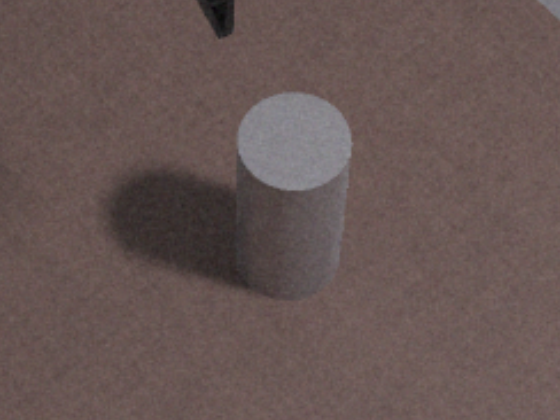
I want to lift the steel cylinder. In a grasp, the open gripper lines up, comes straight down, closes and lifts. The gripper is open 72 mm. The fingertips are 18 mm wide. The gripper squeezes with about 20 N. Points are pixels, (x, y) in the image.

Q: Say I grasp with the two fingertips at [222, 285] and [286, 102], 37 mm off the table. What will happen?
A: It's held firmly, and lifts cleanly.
